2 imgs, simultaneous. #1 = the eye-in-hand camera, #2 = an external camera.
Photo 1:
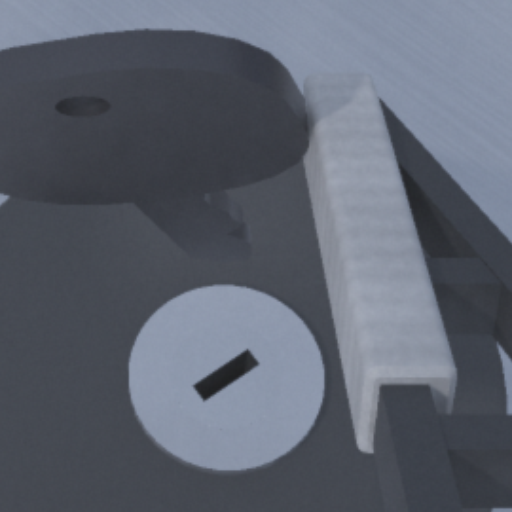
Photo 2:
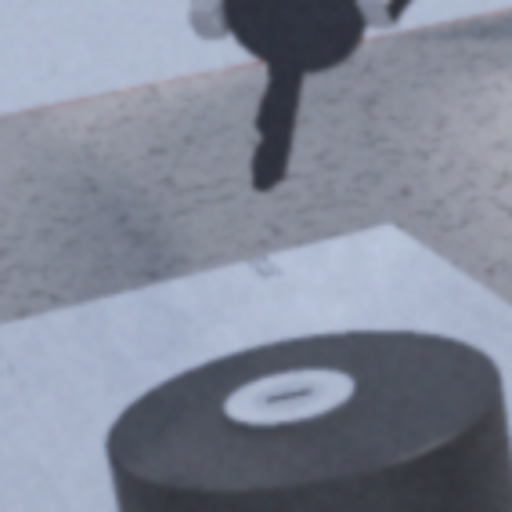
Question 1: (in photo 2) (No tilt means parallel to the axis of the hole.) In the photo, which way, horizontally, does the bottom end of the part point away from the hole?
Left
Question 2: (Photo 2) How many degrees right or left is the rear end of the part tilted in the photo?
19° right.
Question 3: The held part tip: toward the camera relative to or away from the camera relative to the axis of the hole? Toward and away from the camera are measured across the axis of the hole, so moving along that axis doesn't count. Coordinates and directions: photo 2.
away
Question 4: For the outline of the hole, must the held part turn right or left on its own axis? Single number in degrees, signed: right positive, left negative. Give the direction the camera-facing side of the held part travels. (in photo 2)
34
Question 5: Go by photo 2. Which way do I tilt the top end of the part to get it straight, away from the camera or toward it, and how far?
Away from the camera, 2 degrees
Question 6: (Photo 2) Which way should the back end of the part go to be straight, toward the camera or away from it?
Away from the camera, by 2°.
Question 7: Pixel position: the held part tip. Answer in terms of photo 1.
x=236, y=252
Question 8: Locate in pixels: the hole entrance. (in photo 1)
x=226, y=375
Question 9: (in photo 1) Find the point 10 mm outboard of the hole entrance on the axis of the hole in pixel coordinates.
x=230, y=344
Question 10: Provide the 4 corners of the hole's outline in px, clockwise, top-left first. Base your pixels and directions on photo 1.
x=192, y=385, x=247, y=348, x=260, y=364, x=204, y=401
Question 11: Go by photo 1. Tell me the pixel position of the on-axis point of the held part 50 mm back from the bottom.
x=60, y=64
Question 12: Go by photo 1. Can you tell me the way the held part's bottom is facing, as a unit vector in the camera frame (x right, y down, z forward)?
[0.31, 0.31, 0.90]
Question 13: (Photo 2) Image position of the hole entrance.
x=289, y=396
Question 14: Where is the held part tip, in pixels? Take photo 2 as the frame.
x=261, y=190
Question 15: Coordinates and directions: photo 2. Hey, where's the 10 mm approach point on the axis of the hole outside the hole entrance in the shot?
x=280, y=344
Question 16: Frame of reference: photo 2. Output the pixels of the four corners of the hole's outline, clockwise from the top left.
x=266, y=398, x=311, y=389, x=312, y=393, x=267, y=402
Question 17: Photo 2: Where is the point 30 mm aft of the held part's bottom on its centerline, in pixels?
x=290, y=28
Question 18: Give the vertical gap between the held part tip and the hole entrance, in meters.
0.039 m
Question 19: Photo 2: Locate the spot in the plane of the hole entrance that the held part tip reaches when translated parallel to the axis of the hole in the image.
x=297, y=392
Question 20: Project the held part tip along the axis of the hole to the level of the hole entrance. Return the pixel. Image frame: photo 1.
x=220, y=388
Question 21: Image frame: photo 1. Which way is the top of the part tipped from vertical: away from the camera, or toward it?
toward
